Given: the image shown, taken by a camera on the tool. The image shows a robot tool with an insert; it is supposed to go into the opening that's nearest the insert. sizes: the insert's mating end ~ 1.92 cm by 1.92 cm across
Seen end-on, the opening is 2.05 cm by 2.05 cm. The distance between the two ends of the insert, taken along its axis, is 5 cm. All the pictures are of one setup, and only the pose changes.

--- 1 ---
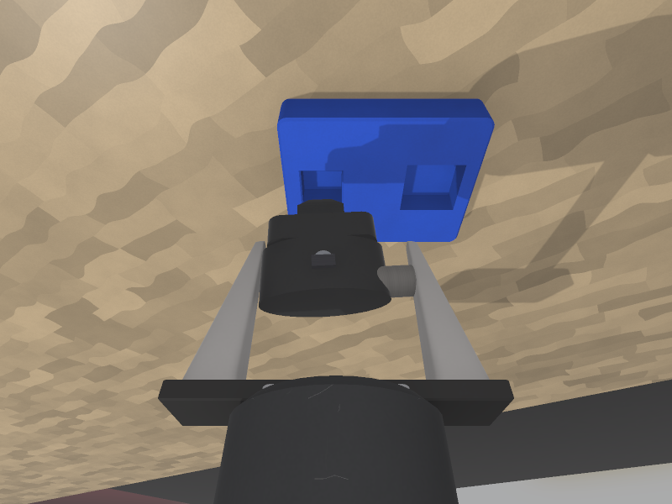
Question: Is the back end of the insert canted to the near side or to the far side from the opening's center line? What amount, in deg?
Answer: 4° to the far side
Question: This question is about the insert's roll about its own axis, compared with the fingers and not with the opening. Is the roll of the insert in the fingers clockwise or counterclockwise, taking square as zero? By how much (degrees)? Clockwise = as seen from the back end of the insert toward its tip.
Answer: 0°
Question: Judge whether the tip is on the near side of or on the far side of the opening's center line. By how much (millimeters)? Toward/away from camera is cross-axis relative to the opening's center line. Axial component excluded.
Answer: 9 mm to the near side
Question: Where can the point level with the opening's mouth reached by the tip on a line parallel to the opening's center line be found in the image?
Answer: (321, 174)
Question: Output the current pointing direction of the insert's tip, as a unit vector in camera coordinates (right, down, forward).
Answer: [-0.06, -0.79, 0.61]

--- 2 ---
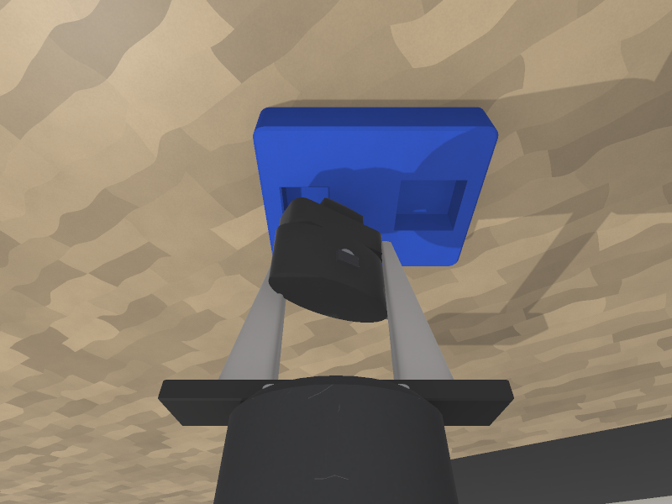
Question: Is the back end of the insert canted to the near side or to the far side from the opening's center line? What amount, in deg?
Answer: 3° to the far side
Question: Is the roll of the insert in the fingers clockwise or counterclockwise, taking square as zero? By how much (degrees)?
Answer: 32° clockwise
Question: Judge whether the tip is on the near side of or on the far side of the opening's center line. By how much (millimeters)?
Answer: 1 mm to the near side
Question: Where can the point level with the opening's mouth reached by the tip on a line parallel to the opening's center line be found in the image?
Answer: (332, 207)
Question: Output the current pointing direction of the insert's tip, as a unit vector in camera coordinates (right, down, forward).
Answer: [0.00, -0.74, 0.68]

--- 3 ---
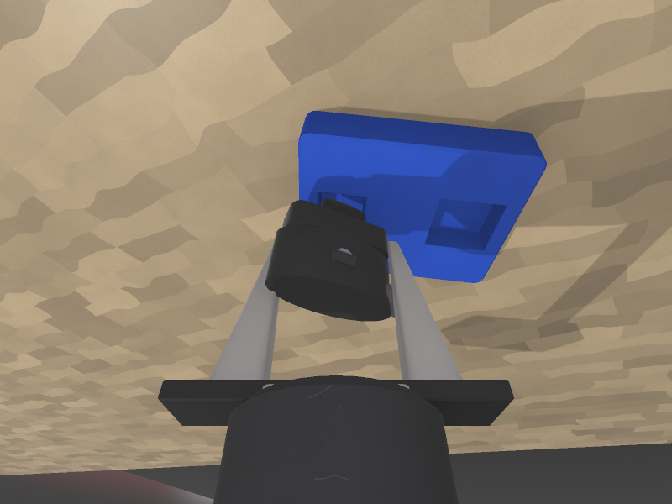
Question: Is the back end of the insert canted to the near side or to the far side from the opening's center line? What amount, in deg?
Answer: 0°
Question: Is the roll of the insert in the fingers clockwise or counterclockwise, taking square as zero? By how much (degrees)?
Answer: 23° clockwise
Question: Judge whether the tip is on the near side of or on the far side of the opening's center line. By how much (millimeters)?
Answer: 2 mm to the near side
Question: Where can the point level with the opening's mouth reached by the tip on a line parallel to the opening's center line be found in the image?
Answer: (337, 209)
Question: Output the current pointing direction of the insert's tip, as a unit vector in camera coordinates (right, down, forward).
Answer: [0.05, -0.74, 0.67]

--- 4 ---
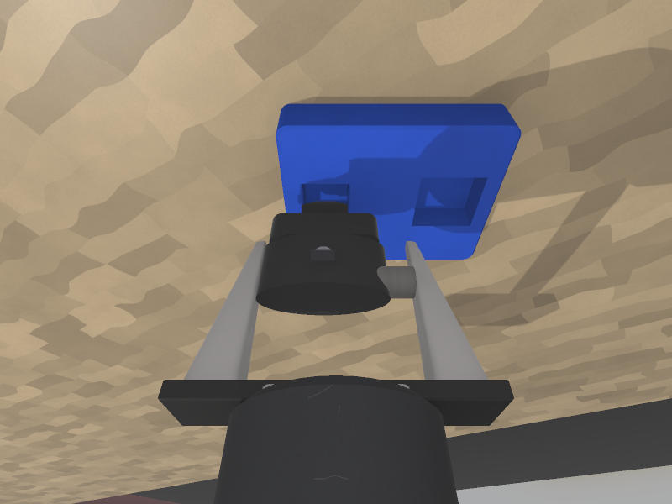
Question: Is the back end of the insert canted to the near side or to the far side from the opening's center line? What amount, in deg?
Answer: 0°
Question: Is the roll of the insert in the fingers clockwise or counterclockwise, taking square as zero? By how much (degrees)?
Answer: 0°
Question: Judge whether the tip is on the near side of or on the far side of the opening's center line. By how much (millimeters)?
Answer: 0 mm
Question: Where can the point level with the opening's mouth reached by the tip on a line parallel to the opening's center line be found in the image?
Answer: (325, 203)
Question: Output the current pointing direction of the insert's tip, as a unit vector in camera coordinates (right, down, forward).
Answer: [0.00, -0.74, 0.68]

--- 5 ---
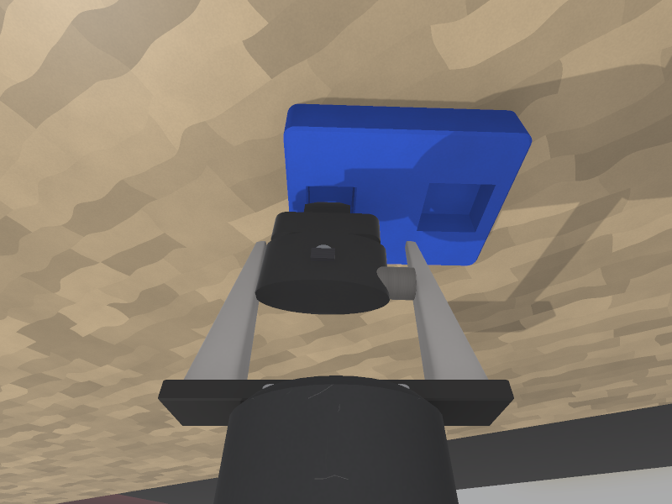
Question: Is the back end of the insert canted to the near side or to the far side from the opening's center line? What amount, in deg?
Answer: 2° to the near side
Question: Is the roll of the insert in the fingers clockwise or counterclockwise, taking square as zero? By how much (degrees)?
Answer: 0°
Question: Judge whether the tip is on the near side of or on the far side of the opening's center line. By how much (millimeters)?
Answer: 2 mm to the far side
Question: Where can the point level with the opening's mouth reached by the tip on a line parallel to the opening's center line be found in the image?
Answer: (328, 209)
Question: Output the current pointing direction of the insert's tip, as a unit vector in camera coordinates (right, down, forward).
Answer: [0.04, -0.72, 0.70]

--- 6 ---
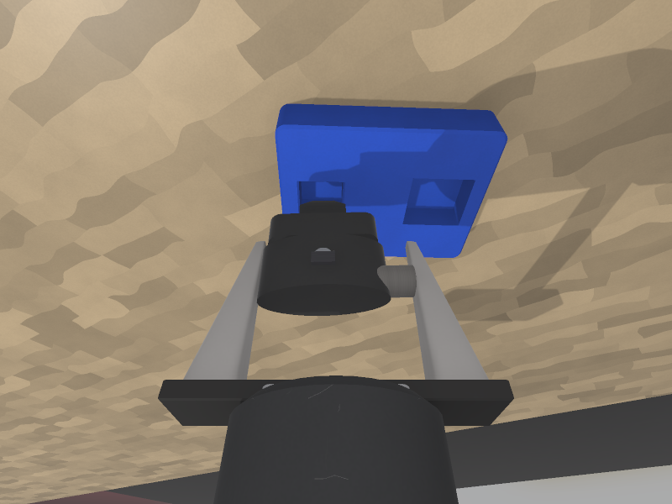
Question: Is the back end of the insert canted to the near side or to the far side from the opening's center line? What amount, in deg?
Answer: 1° to the far side
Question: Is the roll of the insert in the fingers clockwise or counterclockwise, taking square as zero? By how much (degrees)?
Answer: 0°
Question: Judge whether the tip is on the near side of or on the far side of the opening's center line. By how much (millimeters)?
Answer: 4 mm to the near side
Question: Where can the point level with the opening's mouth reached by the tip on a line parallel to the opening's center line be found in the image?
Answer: (323, 193)
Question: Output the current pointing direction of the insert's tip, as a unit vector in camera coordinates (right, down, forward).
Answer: [-0.03, -0.75, 0.66]

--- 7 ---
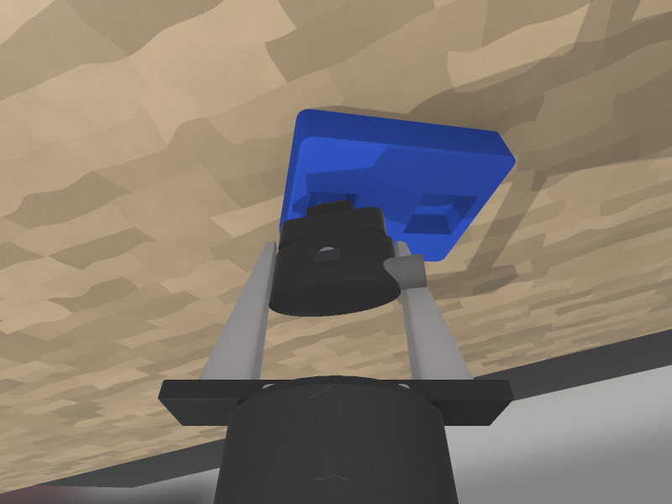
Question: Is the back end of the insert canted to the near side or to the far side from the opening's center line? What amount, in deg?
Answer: 7° to the near side
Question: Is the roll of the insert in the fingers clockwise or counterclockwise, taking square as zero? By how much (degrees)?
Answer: 12° counterclockwise
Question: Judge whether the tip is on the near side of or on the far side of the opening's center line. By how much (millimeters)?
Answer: 3 mm to the near side
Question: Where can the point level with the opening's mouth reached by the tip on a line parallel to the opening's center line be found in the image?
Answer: (333, 205)
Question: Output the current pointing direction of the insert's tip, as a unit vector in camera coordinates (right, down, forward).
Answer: [0.00, -0.74, 0.68]

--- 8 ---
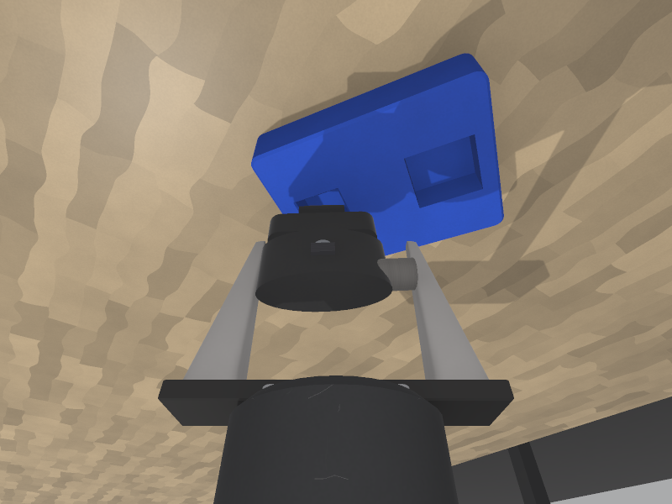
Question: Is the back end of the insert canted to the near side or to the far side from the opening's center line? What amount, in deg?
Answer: 6° to the near side
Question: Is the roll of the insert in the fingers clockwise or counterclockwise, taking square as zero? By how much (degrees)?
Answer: 0°
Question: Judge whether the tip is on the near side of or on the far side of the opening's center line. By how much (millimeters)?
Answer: 2 mm to the near side
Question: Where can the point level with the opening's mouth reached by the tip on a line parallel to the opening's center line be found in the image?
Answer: (321, 209)
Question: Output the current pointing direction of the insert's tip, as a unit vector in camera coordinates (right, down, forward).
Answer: [-0.05, -0.64, 0.76]
